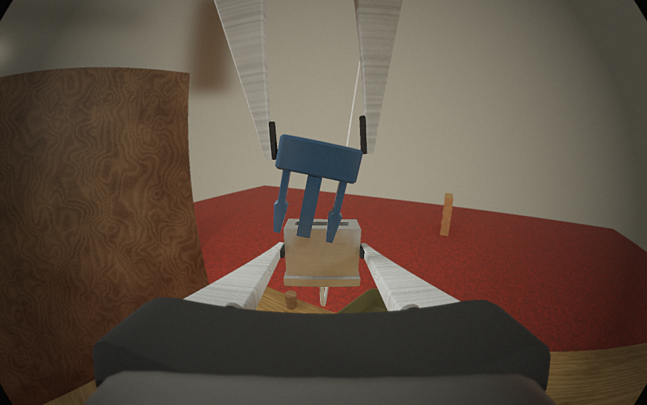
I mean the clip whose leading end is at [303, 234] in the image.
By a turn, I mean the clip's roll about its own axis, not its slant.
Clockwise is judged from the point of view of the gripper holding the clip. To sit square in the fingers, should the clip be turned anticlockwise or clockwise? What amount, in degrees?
0°
